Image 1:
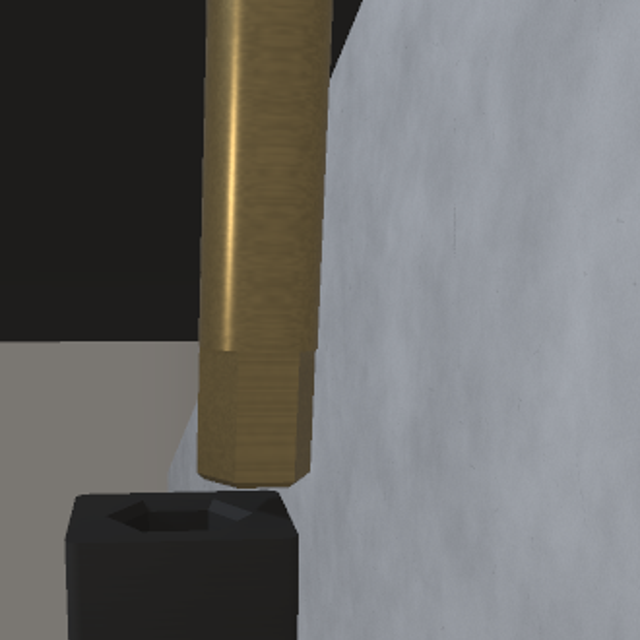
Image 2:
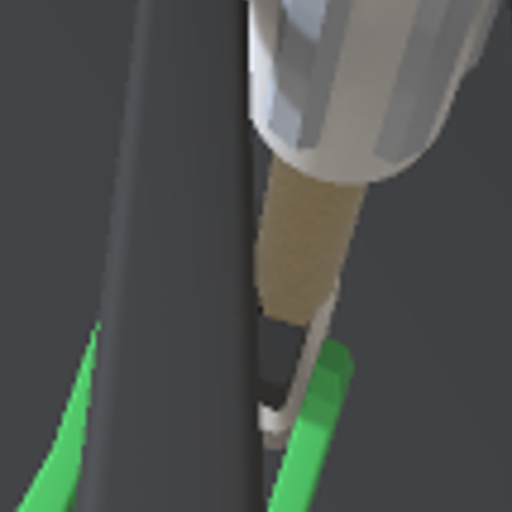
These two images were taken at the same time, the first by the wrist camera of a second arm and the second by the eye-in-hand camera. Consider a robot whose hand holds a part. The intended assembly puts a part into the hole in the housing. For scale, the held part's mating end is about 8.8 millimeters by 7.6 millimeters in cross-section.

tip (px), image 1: (253, 478)
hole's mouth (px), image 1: (179, 514)
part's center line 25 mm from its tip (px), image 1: (265, 136)
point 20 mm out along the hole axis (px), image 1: (174, 242)
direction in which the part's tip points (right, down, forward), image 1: [-0.02, 0.98, 0.20]
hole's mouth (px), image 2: (238, 276)
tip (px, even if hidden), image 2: (292, 280)
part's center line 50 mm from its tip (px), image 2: (331, 121)
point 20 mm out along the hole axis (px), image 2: (239, 219)
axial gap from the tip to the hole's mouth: 2 mm
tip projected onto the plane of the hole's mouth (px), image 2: (292, 286)
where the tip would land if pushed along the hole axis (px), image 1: (253, 509)
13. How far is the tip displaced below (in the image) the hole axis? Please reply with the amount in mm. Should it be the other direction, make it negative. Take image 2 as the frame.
1
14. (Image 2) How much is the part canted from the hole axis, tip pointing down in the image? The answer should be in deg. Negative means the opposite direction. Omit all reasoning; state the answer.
0
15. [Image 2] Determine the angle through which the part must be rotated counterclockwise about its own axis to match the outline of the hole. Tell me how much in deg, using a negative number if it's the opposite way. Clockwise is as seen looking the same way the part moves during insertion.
-7
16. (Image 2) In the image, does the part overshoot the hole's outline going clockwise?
No.
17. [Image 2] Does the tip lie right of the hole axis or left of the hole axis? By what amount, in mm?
right, 6 mm
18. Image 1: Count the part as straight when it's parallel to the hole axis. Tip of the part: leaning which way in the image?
Left
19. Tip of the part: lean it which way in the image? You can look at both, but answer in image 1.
Right
